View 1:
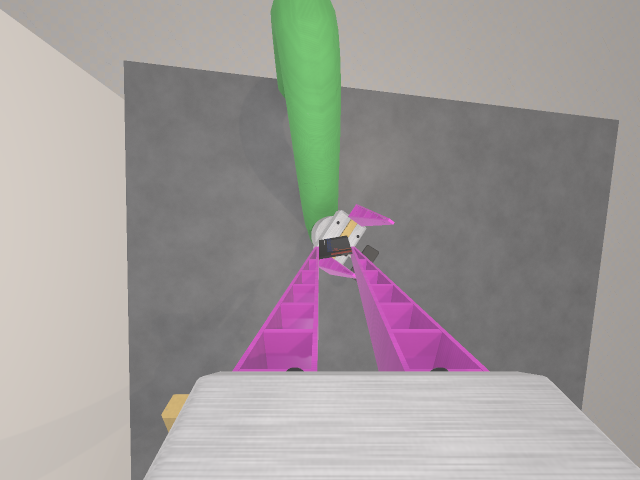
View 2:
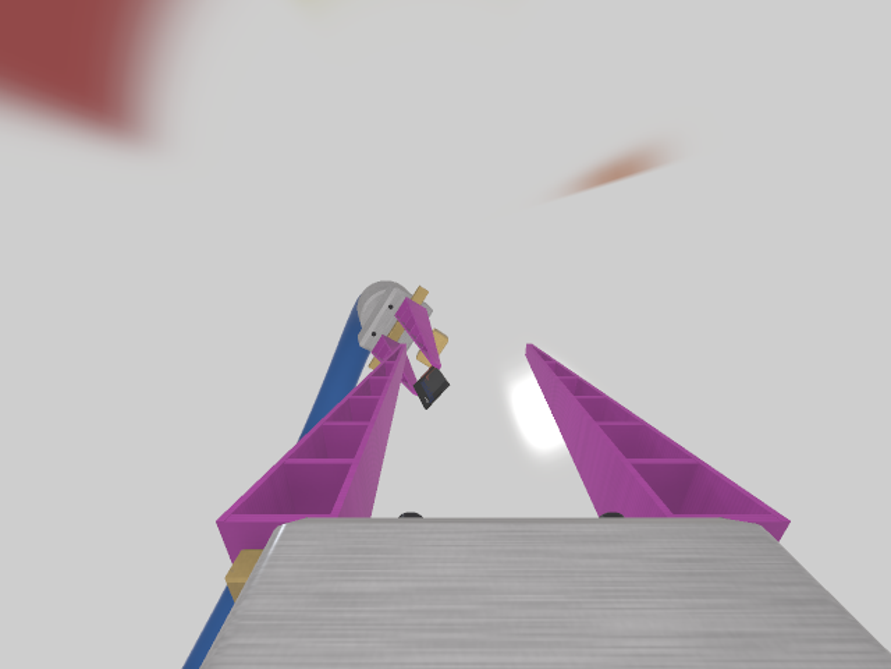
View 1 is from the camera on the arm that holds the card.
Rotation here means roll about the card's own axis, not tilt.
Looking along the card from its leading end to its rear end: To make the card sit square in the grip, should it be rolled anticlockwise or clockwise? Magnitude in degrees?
anticlockwise, 10.5°
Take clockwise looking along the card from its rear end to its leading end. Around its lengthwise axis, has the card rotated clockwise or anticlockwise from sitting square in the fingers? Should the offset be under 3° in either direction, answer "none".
anticlockwise
